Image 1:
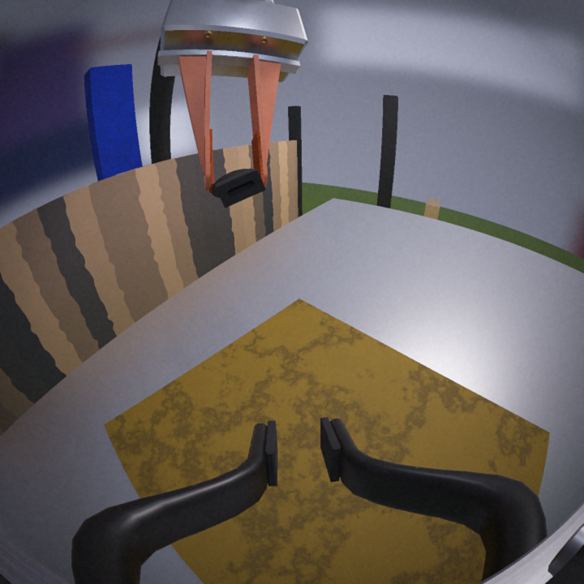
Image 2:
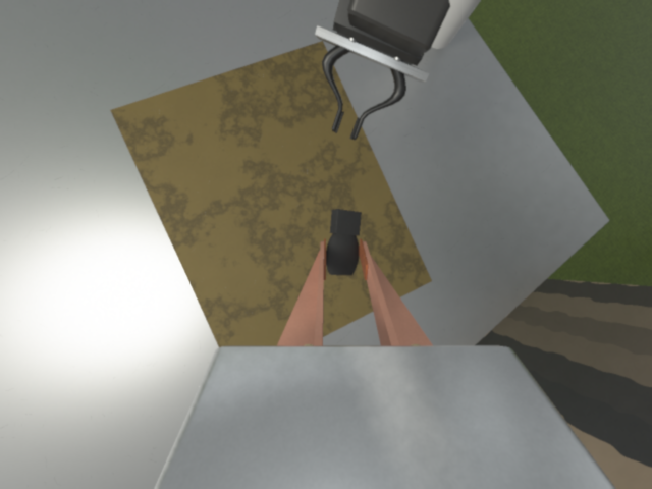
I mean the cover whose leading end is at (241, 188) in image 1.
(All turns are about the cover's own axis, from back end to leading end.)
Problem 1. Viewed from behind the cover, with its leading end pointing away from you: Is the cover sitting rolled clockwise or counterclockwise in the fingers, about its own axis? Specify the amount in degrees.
24° clockwise

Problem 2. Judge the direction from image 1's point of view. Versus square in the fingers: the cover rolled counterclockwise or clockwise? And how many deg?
24° counterclockwise

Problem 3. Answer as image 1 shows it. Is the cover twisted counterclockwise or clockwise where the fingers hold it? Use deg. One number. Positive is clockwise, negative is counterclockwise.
-24
